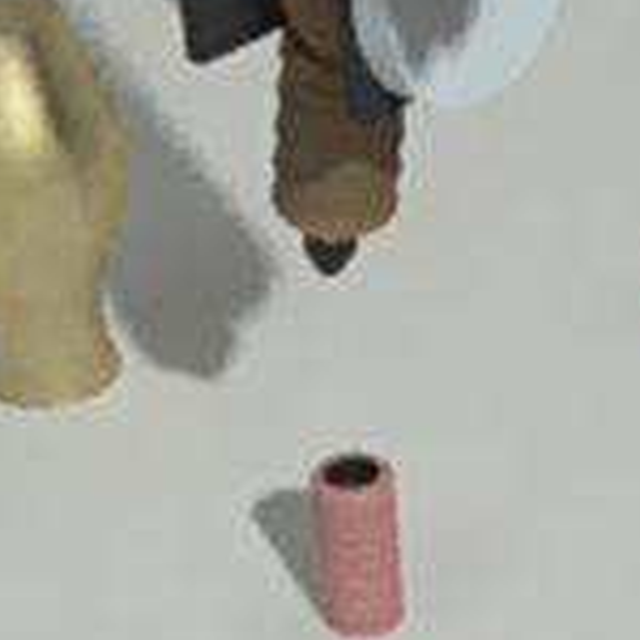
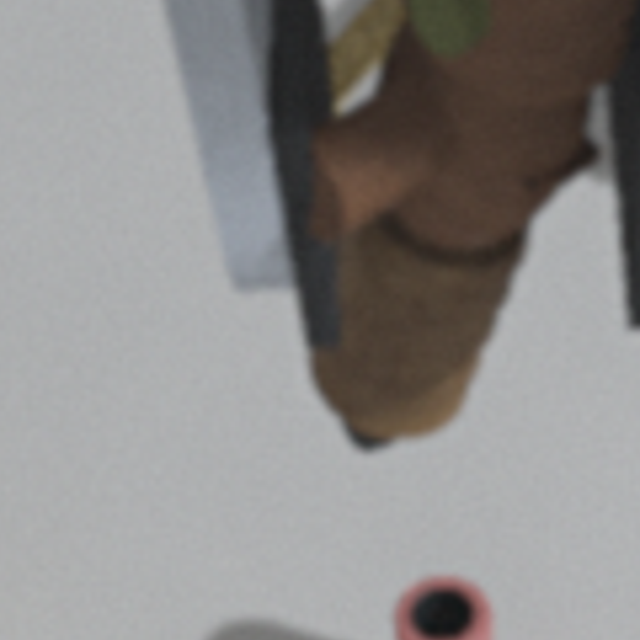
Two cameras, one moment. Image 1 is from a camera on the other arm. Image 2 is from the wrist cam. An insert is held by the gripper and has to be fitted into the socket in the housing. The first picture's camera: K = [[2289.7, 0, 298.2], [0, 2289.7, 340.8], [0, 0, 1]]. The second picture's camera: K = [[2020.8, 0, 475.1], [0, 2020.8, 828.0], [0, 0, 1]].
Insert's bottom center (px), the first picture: (328, 268)
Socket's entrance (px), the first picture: (351, 472)
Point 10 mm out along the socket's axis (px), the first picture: (344, 394)
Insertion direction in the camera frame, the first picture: [0.08, 0.86, 0.51]
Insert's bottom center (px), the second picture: (364, 439)
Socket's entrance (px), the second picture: (442, 614)
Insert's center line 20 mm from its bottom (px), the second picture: (415, 295)
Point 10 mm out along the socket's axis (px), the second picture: (436, 553)
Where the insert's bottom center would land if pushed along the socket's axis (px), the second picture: (385, 581)
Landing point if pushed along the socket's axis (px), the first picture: (343, 439)

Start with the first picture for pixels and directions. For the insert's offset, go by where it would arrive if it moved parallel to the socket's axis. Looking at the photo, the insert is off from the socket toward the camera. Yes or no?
No

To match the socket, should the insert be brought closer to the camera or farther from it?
Closer

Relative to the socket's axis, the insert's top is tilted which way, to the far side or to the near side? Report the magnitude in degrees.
15 degrees to the near side

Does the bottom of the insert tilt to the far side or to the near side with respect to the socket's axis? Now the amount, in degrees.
15 degrees to the far side

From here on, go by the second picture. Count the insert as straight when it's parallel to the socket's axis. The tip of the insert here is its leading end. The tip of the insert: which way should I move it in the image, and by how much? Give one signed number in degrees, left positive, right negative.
-16°

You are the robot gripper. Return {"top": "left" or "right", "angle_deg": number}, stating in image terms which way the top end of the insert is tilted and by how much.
{"top": "right", "angle_deg": 16}
